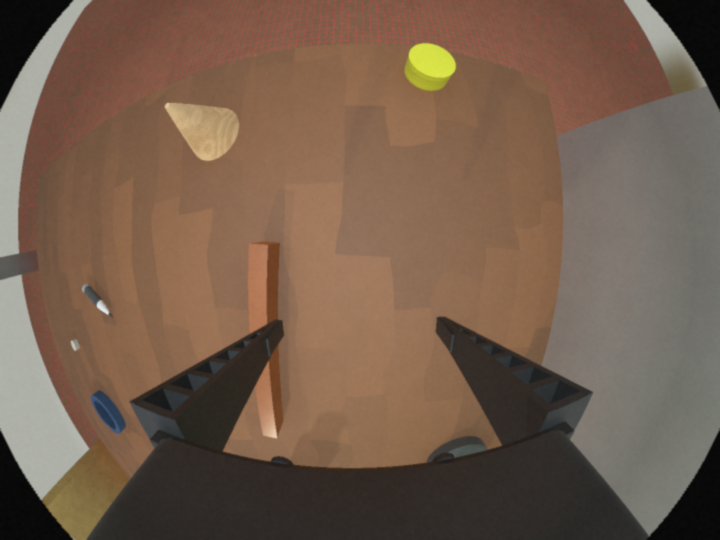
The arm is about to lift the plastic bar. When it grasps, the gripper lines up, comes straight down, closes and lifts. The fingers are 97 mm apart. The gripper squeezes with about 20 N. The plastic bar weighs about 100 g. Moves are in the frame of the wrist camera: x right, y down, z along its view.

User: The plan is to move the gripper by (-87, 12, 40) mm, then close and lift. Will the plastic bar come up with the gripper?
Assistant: No.
